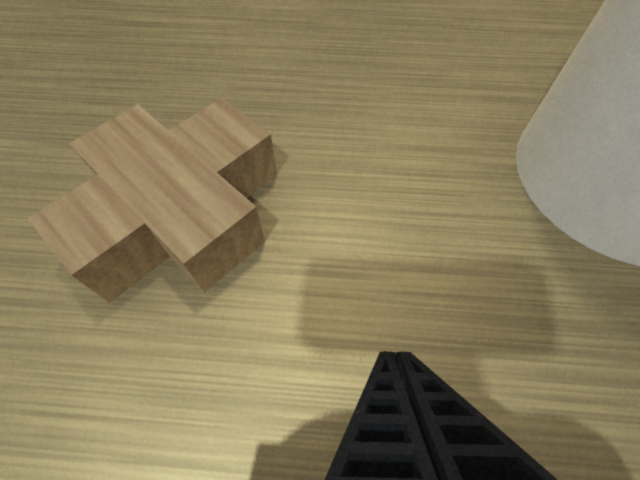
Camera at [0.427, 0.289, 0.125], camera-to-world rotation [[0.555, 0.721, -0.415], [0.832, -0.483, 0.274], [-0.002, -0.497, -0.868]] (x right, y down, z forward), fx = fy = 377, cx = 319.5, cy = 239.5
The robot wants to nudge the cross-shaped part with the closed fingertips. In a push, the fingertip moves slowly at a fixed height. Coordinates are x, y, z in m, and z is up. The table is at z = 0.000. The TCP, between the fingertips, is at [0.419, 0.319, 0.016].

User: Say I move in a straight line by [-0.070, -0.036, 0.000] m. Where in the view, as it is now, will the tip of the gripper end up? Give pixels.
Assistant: [173, 243]

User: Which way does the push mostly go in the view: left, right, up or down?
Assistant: left

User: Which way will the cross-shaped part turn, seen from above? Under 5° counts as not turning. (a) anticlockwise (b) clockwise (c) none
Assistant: b

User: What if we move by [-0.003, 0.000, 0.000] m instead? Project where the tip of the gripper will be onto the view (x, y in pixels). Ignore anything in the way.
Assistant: [387, 352]

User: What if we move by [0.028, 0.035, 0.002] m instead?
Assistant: [561, 373]
